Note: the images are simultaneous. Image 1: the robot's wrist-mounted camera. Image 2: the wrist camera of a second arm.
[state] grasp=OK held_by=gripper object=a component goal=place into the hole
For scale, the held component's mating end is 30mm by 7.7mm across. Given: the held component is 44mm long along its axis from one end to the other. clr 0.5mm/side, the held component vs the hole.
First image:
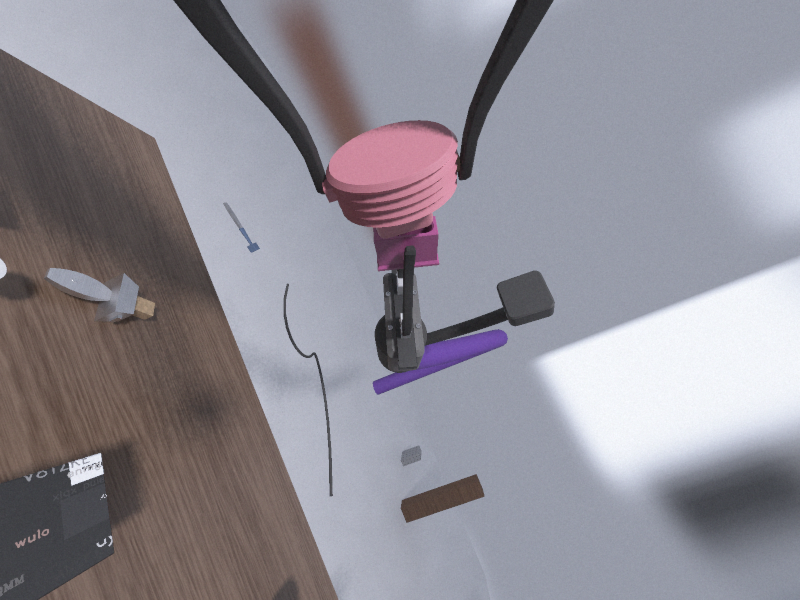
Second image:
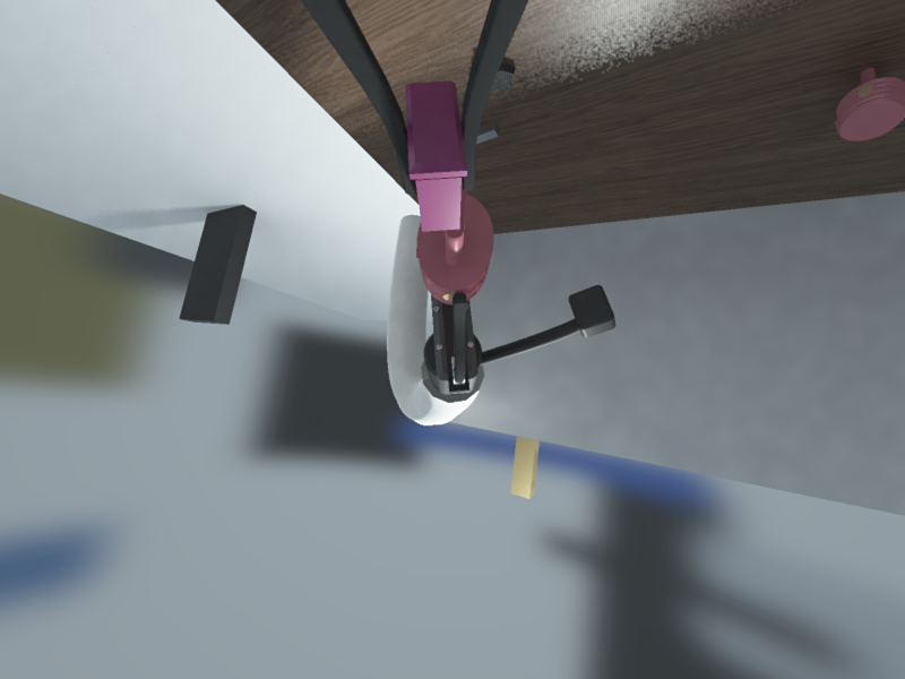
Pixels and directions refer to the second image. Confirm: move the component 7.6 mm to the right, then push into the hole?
No. That move goes the wrong way. Swing the component's tail end 5.3° toward the viewer, pivoting on its leading end. Turn it 8.9° clockwise, as seen from its tail end. Shift the component 7.6 mm to the left. Then push it straight in.
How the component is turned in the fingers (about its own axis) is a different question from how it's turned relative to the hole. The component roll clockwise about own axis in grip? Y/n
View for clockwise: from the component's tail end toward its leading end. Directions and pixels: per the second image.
no
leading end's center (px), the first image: [405, 227]
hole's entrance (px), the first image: [404, 227]
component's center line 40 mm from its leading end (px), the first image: [391, 160]
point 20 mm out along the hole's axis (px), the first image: [402, 200]
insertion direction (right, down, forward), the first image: [0.07, 0.47, 0.88]
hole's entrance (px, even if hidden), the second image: [437, 193]
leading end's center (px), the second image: [456, 208]
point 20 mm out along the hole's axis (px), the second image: [439, 227]
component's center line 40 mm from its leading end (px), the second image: [454, 256]
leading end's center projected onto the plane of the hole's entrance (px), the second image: [456, 192]
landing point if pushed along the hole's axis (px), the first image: [406, 238]
